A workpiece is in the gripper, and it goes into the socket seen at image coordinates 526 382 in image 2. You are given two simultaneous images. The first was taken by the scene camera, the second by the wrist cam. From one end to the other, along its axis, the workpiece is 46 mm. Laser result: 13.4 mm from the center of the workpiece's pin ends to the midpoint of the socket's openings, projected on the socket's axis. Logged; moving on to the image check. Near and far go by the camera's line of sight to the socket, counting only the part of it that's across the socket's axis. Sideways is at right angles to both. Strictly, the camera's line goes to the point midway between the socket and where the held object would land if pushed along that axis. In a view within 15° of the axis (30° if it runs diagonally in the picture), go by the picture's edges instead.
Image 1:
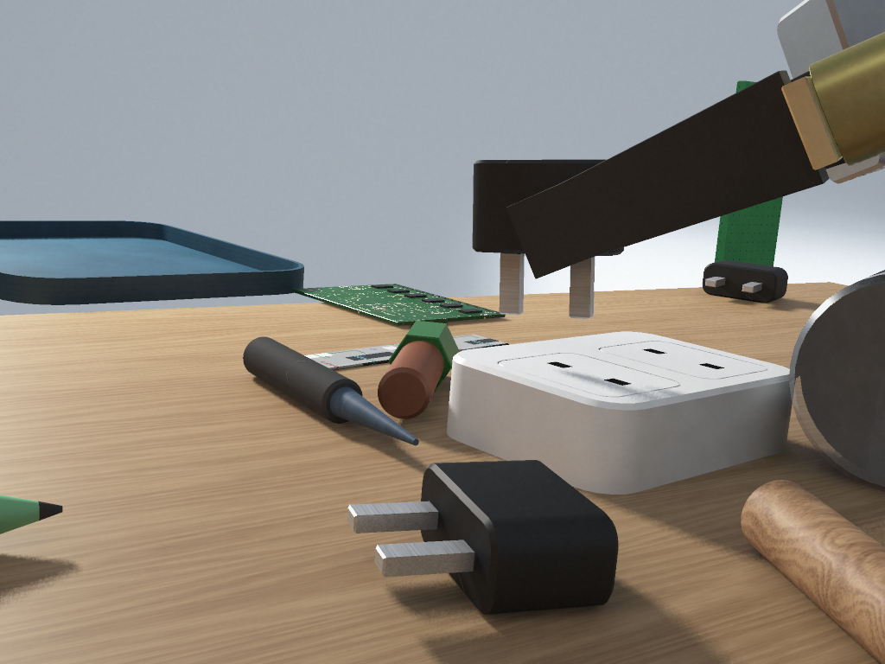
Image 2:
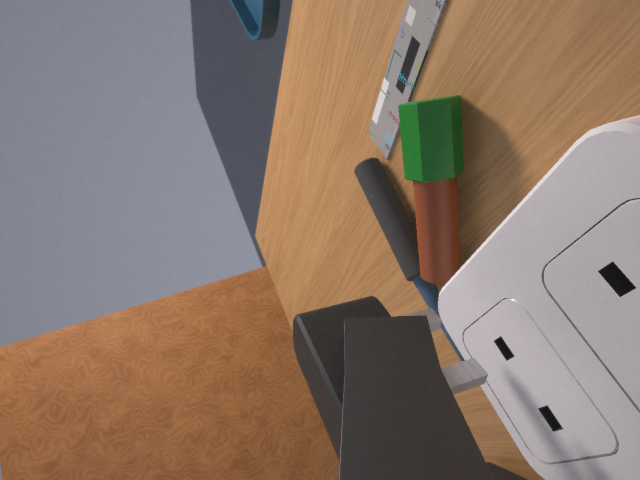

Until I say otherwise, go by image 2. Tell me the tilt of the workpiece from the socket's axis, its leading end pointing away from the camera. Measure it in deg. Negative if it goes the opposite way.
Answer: 0

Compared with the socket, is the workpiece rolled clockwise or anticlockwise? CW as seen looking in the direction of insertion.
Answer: anticlockwise

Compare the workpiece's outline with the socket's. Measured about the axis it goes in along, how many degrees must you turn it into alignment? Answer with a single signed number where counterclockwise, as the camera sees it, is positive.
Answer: -24 degrees

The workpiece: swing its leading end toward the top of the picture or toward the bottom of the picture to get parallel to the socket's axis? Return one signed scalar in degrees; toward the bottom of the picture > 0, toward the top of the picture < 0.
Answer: -6

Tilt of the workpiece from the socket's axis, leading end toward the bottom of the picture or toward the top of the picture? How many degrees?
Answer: 6 degrees down
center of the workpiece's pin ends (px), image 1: (545, 316)
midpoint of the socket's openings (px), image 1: (588, 373)
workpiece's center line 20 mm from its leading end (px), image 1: (547, 249)
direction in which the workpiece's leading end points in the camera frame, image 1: [-0.01, 0.99, 0.11]
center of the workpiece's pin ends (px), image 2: (457, 342)
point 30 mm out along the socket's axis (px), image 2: (446, 424)
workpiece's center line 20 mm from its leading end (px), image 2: (400, 360)
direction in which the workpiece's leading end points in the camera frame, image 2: [0.93, -0.18, 0.31]
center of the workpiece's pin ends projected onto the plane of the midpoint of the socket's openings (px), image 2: (489, 327)
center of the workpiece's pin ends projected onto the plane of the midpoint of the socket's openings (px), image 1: (541, 359)

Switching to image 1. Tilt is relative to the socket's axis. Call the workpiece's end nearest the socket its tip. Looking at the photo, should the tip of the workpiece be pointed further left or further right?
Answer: It should be pointed further left.
